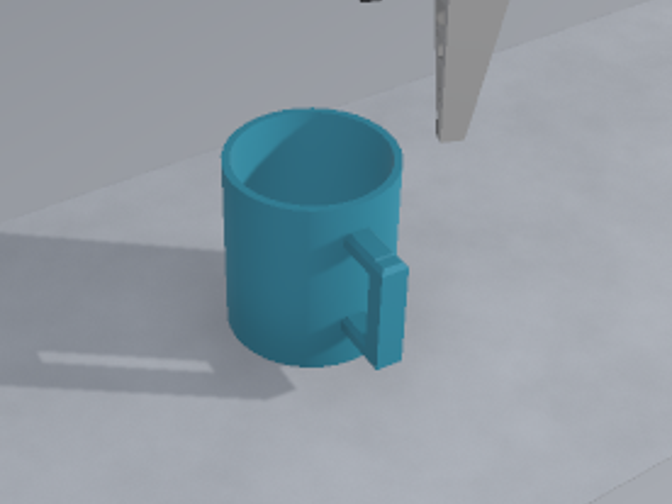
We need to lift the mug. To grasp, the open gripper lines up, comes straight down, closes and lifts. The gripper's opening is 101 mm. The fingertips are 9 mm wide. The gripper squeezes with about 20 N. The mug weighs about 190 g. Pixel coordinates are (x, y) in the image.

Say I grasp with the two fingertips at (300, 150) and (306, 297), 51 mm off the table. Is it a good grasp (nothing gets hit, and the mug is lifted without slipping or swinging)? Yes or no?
Yes
